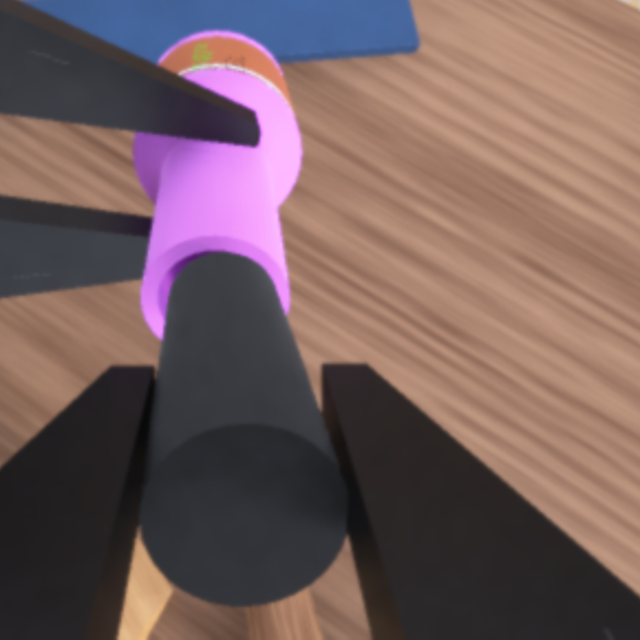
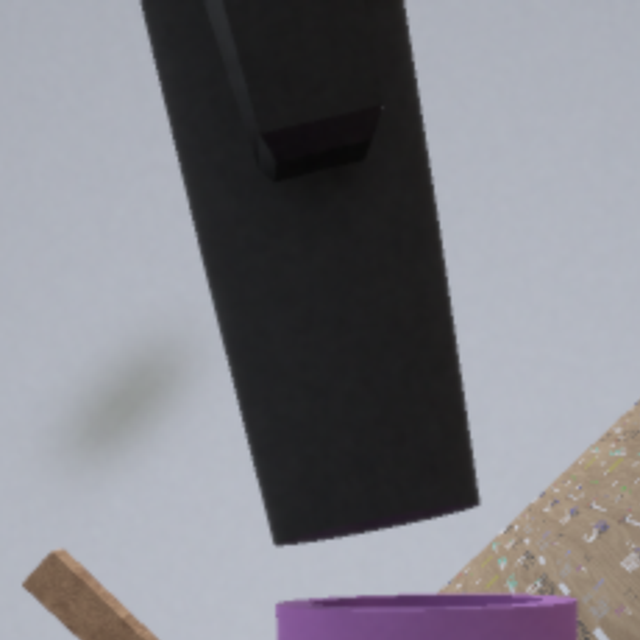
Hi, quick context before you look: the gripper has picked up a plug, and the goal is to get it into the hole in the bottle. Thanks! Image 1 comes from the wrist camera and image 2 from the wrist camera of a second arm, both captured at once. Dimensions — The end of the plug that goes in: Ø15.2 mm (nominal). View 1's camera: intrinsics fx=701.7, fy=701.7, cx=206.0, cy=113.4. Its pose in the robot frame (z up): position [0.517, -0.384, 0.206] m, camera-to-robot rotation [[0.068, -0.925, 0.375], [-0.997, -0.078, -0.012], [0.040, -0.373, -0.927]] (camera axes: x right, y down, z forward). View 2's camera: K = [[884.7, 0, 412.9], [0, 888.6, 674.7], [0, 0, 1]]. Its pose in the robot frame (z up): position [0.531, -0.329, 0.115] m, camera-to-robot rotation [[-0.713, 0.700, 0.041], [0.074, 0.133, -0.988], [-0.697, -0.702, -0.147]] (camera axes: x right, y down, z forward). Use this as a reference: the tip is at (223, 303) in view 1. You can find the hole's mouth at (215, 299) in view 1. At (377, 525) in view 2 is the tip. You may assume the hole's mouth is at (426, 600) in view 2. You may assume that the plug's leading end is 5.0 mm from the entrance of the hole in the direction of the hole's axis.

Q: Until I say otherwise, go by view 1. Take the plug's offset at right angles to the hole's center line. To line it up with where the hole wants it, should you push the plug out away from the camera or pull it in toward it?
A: Push out

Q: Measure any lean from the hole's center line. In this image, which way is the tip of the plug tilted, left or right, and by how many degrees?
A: Left, 2 degrees

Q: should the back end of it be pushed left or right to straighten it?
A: left

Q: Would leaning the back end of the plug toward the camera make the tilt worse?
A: Yes

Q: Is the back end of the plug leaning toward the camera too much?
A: Yes
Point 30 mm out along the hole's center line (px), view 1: (213, 496)
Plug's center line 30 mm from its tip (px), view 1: (240, 471)
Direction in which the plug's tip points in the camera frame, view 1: [-0.02, -0.20, 0.98]
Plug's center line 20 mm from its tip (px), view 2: (315, 211)
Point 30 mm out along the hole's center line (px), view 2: (419, 112)
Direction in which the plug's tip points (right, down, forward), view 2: [0.19, 0.97, 0.12]
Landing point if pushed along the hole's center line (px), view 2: (379, 600)
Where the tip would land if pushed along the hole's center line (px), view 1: (222, 280)

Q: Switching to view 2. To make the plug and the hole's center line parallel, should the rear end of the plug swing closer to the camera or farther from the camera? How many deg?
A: Closer, 1°

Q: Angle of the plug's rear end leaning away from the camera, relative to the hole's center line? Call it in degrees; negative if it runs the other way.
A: 1
